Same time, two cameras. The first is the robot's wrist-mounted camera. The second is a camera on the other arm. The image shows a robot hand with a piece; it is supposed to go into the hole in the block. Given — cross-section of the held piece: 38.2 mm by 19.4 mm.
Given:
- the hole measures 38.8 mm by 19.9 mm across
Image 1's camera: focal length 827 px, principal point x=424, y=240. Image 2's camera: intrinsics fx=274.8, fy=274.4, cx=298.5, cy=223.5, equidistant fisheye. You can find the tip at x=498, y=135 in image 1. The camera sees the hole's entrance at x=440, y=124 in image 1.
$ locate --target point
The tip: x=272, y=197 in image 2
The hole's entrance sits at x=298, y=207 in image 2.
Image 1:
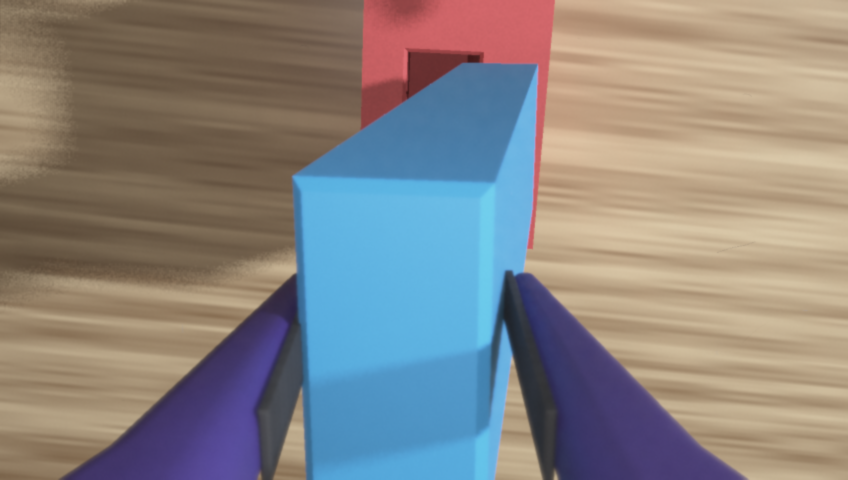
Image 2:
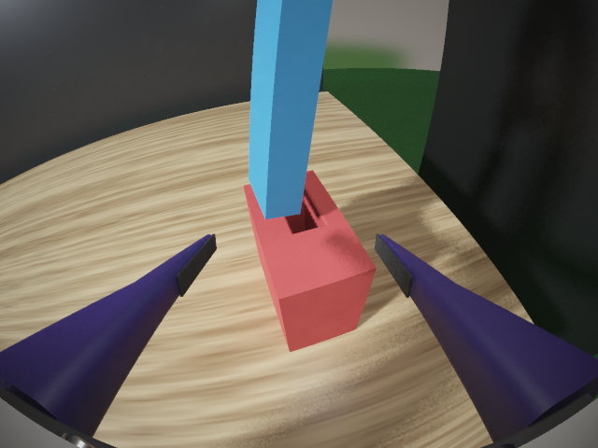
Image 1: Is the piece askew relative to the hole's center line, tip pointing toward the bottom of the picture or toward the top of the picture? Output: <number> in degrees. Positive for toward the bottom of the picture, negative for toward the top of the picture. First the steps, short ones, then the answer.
Tip at x=498, y=135
50 mm back along its center line: x=481, y=173
If it were straight, that would be at x=519, y=175
The difference has a component of 1.3 px toward the top of the picture
At about 4.69 px/mm, that's 1.3 / 4.69 = 0.3 mm
Its rear end leans asin(0.3 / 50) = 0° that way
So: 0

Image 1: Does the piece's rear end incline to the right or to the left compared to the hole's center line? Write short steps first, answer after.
Tip at x=498, y=135
50 mm back along its center line: x=481, y=173
If it were straight, that would be at x=519, y=175
The difference has a component of 37.8 px to the left
At about 4.78 px/mm, that's 37.8 / 4.78 = 7.9 mm
Its rear end leans asin(7.9 / 50) = 9° that way, so its tip points to the right
So: Left

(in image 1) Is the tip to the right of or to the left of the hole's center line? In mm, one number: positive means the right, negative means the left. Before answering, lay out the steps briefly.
Tip at x=498, y=135, hole at x=440, y=124
Gap along the axis ≈ 12.2 mm
Pushed straight in, it lands at x=495, y=128
Its miss has a component of 54.9 px to the right
Scale that way ≈ 3.56 px/mm
Offset = 54.9 / 3.56 = 15.4 mm
So: 15.4

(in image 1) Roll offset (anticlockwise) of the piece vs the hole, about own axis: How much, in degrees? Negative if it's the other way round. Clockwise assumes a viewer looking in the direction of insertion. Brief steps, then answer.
Across its tip, its midline runs from x=467, y=135 to x=530, y=136
Matched to the hole, that would run from x=467, y=133 to x=530, y=138
So it's rolled about 3° anticlockwise
So: 3

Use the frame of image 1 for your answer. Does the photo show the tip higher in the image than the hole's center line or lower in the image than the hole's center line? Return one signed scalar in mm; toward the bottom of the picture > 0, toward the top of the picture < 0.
1.2

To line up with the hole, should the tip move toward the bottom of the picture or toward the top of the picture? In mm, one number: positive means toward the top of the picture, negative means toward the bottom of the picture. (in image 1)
1.2
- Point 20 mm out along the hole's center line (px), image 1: x=441, y=136
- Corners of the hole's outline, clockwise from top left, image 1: x=407, y=51, x=480, y=55, x=471, y=193, x=401, y=190
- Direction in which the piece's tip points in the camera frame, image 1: [0.16, -0.28, 0.95]
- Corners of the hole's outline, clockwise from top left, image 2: x=275, y=192, x=303, y=185, x=326, y=224, x=293, y=232
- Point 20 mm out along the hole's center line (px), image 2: x=297, y=180
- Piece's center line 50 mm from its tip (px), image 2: x=278, y=114
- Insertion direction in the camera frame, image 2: [0.04, 0.71, 0.71]
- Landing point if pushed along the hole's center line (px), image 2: x=274, y=212
